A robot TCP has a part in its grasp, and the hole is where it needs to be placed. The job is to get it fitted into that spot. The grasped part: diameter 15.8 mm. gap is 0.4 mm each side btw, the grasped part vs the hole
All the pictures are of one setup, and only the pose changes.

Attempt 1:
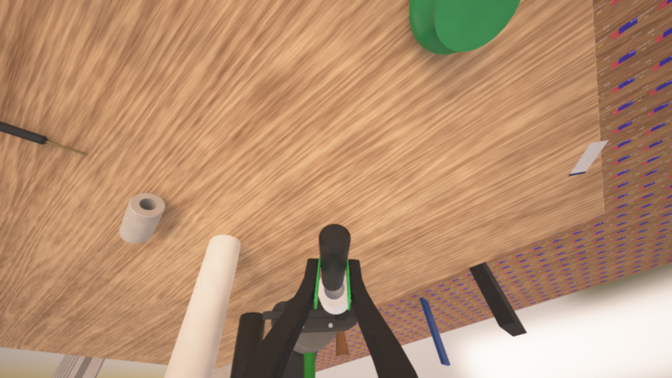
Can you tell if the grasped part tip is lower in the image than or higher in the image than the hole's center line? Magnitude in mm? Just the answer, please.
0.1 mm higher

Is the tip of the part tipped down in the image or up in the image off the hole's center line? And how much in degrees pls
1° up

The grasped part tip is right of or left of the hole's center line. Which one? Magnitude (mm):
0.2 mm left

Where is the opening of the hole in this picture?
(334, 288)

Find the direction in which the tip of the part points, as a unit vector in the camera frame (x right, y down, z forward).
[-0.02, 0.58, 0.82]

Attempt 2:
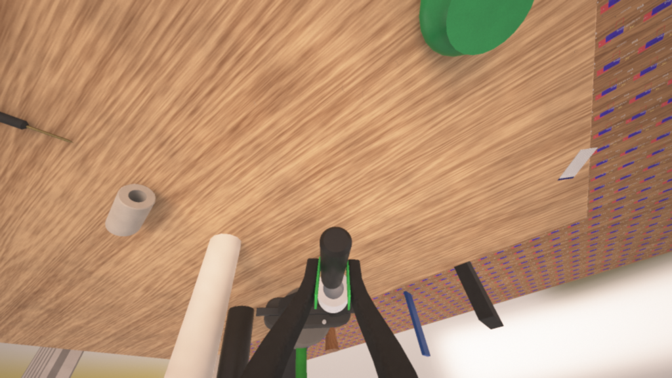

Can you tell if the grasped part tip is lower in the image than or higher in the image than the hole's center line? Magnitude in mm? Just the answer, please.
2.1 mm higher

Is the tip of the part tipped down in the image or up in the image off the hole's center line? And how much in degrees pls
2° up

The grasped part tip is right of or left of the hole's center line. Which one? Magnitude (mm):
1.4 mm left

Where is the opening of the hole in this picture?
(333, 288)

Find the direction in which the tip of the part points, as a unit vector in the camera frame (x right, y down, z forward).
[-0.04, 0.54, 0.84]

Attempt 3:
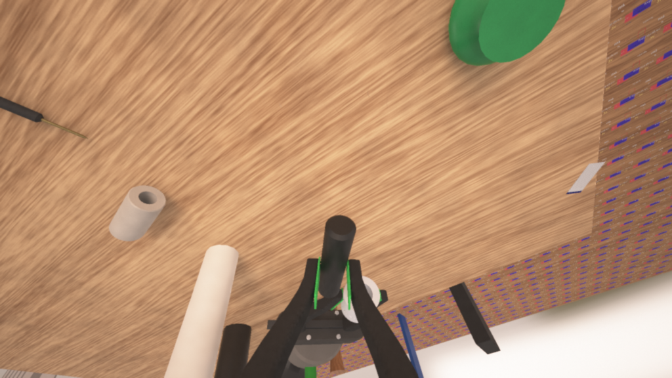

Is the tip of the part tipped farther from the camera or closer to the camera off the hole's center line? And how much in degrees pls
6° closer

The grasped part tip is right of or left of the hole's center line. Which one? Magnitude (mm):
24.4 mm left

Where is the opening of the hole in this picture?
(361, 294)

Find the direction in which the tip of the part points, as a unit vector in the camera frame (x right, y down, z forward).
[-0.10, 0.69, 0.71]

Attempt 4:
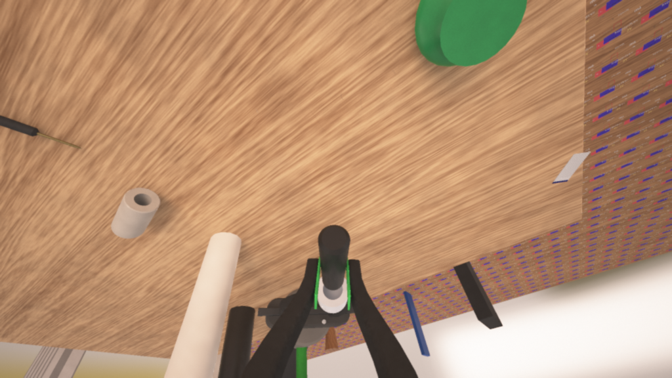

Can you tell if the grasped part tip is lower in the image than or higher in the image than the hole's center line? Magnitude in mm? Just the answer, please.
0.0 mm

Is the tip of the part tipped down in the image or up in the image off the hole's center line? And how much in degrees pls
0°

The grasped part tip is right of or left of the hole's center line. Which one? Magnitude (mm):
0.0 mm

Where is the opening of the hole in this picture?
(332, 289)

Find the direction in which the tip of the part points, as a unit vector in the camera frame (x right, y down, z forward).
[-0.01, 0.56, 0.83]

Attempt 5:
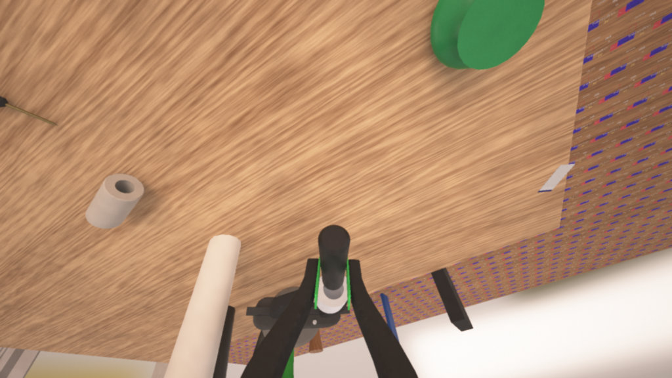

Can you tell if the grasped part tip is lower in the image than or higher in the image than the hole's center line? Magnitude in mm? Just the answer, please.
1.2 mm higher

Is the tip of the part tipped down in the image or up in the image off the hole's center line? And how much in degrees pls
0°

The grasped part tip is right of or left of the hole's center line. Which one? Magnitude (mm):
2.5 mm left

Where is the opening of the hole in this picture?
(333, 288)

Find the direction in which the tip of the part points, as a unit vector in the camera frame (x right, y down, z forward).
[-0.01, 0.56, 0.83]
